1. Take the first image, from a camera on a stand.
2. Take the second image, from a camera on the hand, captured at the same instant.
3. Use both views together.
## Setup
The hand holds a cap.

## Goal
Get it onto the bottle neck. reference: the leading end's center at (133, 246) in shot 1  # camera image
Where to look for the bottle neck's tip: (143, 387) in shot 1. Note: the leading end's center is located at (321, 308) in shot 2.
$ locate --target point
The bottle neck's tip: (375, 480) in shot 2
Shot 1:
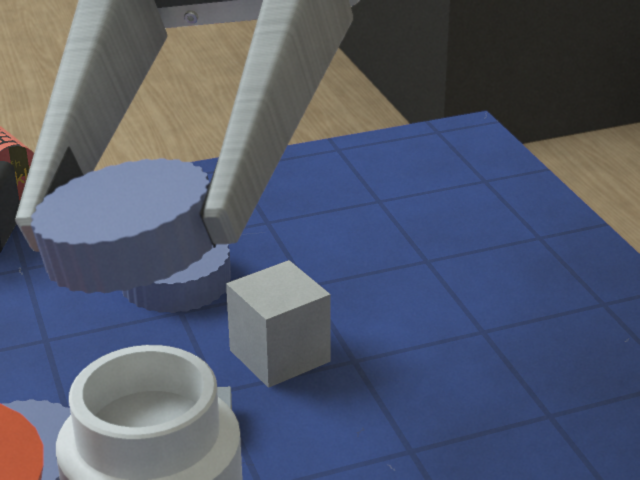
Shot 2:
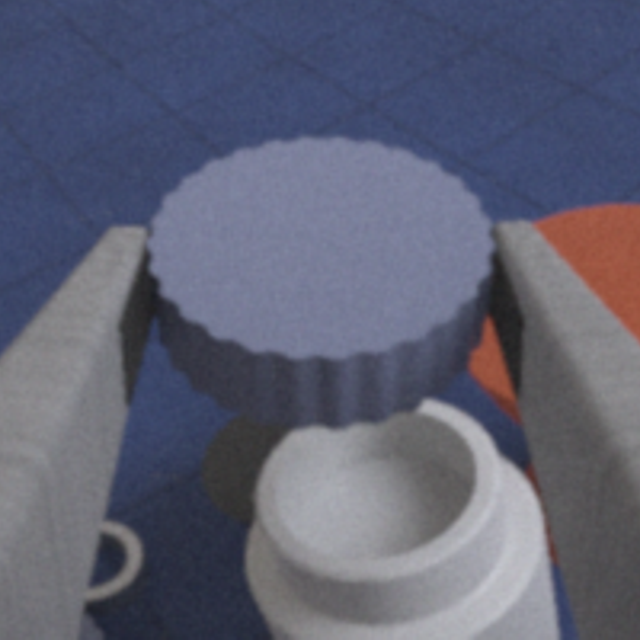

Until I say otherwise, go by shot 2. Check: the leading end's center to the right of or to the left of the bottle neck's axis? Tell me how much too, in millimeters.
left, 0.7 mm
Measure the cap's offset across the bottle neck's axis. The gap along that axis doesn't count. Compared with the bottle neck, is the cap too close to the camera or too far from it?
Too close
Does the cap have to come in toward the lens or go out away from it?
out
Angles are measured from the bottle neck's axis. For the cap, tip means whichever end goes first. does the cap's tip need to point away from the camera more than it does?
no
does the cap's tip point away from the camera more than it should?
yes
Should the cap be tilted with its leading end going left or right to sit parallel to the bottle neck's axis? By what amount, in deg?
right, 10.1°
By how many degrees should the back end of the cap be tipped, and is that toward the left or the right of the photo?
10.1°, toward the left.
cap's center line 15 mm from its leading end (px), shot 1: (120, 199)
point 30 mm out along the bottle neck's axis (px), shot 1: (134, 306)
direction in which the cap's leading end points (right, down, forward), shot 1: [0.18, 0.87, 0.47]
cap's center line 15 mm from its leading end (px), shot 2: (320, 236)
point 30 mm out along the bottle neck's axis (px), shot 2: (345, 375)
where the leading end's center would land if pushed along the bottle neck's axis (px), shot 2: (374, 492)
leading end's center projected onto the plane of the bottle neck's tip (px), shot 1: (147, 382)
